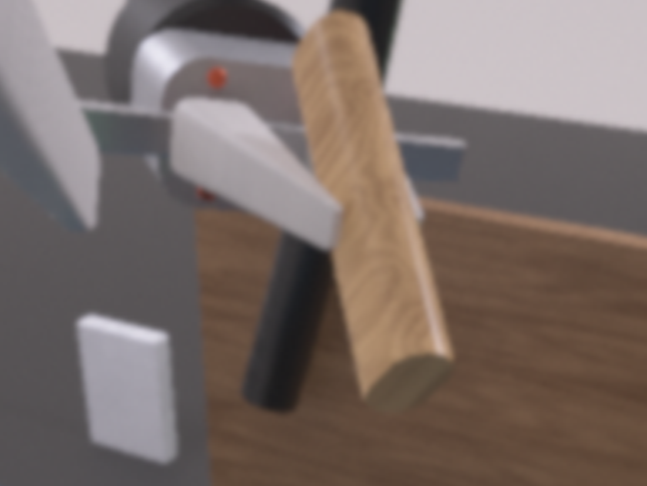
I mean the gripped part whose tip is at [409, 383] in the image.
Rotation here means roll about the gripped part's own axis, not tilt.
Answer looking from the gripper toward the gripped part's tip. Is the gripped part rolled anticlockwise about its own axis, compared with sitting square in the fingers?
yes
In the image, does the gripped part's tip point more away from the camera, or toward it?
toward
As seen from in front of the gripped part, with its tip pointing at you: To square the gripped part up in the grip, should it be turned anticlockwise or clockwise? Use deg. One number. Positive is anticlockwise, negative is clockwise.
+14
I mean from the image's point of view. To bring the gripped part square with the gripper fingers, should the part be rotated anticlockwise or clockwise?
anticlockwise
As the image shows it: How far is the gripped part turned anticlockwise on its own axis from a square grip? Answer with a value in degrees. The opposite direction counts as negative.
-14
